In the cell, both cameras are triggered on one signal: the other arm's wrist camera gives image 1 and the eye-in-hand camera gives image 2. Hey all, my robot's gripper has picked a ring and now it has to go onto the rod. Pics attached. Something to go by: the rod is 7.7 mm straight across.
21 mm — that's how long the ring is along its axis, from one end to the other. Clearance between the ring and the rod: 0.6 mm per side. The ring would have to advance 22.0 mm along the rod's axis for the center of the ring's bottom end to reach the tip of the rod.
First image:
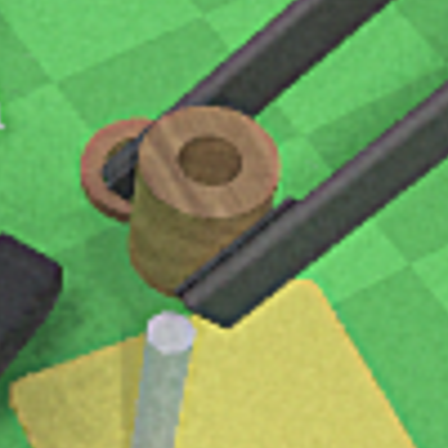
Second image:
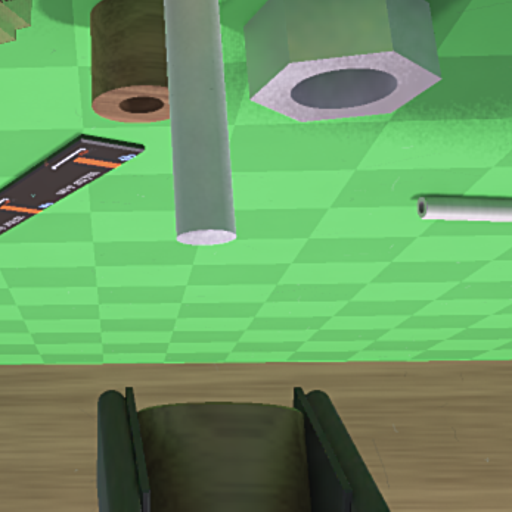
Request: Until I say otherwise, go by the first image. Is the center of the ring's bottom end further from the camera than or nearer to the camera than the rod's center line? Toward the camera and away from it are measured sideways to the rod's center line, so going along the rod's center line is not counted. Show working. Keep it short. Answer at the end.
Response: The first image: leading end at [193, 249], rod at [170, 332]
The second image: leading end at [218, 413], rod at [206, 237]
Let g be the gap along the axis, d the offset away from the first image's camera, and s the offset to the right in the first image
s ≈ 1.4 mm
In the first image it looks 12.8 mm out along the axis: 0.53 g + 0.85 d = 12.8
In the second image it looks 20.8 mm out along the axis: 0.97 g - 0.18 d - 0.17 s = 20.8
Solving: g = 21.9 mm, d = 1.4 mm
Answer: further
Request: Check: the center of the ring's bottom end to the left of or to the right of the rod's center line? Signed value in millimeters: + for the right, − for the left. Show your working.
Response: Leading end at [193, 249], rod at [170, 332]
Gap along the axis ≈ 22.0 mm
Pushed straight on, it lands at [180, 327]
Its miss has a component of 8.6 px to the right
Scale that way ≈ 6.21 px/mm
Offset = 8.6 / 6.21 = 1.4 mm
Answer: 1.4
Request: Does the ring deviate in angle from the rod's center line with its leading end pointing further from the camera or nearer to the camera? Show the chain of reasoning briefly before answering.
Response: If it were straight, the ring would be seen about 35° from end-on
It's seen about 37° from end-on
Its rear end leans 37 - 35 = 2° further from the camera, so its leading end points nearer to the camera
Answer: nearer
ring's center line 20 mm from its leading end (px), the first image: [209, 163]
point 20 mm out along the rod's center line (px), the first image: [181, 262]
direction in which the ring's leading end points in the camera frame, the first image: [-0.04, 0.46, 0.88]
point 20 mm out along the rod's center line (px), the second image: [216, 397]
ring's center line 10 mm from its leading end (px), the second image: [222, 503]
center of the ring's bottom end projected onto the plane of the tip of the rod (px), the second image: [206, 233]
